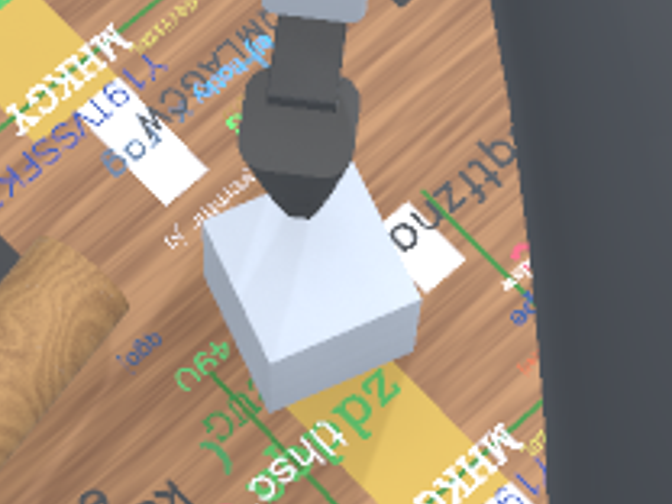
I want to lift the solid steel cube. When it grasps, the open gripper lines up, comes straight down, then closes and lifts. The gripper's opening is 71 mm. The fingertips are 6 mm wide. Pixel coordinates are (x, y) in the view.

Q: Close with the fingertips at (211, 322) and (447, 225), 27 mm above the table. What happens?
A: It's held firmly, and lifts cleanly.
